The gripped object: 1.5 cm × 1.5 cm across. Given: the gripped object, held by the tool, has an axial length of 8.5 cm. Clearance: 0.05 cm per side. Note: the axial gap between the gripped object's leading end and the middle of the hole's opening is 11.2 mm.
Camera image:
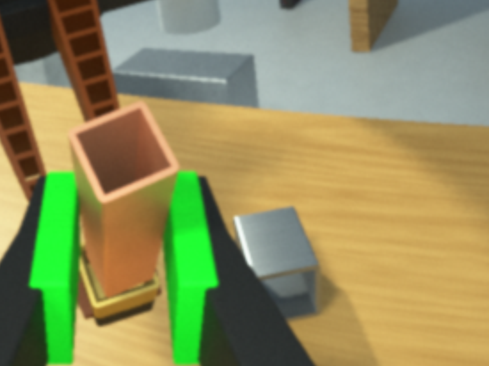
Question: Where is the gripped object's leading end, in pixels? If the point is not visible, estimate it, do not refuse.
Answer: (120, 265)
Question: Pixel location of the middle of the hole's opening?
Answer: (116, 265)
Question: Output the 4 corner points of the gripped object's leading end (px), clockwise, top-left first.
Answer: (85, 252), (132, 232), (155, 277), (106, 298)
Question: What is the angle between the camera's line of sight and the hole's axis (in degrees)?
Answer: 14
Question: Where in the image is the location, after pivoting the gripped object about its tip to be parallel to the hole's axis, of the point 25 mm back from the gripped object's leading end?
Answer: (120, 242)
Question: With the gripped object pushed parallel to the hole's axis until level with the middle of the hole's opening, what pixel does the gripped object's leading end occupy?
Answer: (119, 273)
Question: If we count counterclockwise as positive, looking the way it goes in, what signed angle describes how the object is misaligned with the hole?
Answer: 6°
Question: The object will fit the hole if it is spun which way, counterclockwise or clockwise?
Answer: clockwise
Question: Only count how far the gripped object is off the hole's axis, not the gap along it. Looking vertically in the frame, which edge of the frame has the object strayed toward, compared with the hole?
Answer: The bottom edge
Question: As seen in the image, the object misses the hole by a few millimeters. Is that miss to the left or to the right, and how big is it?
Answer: To the right, 1 mm
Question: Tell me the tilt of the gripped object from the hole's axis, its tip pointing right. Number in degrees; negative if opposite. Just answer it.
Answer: 0
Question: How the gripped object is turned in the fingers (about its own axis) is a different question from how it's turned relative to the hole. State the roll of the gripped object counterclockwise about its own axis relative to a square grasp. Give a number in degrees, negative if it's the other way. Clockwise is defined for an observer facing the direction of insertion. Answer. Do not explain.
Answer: +24
